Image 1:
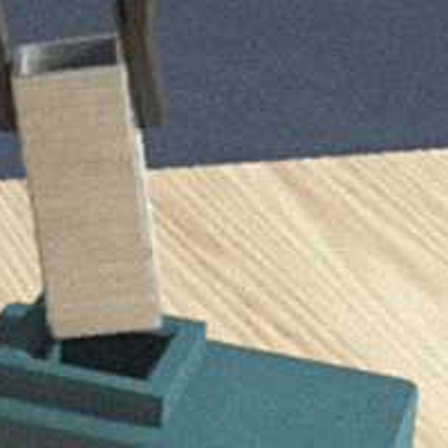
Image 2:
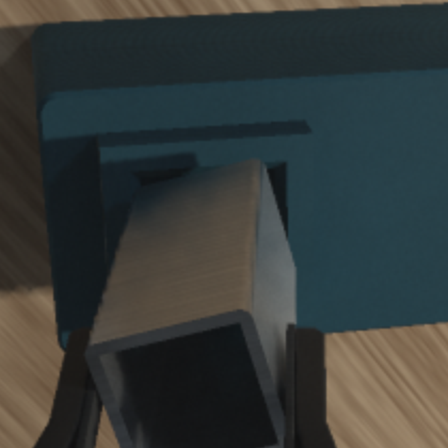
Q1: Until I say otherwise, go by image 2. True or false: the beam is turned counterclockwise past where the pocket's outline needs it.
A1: True
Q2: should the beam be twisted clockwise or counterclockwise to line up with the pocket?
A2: clockwise
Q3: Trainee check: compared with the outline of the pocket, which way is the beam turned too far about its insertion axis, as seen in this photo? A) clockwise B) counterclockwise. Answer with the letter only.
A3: B
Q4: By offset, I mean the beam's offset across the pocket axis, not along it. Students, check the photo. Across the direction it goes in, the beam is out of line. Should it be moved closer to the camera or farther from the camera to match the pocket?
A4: Farther
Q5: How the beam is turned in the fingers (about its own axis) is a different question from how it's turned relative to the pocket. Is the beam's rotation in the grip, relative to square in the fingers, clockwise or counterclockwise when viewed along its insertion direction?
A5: Counterclockwise
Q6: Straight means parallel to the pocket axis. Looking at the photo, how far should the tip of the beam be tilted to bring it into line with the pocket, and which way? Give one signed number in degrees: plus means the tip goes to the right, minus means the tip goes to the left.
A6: -11°
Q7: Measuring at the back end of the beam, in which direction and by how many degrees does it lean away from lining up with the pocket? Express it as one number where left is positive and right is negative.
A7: +11°
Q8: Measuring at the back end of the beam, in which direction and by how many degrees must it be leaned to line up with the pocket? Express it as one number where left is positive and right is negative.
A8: -11°
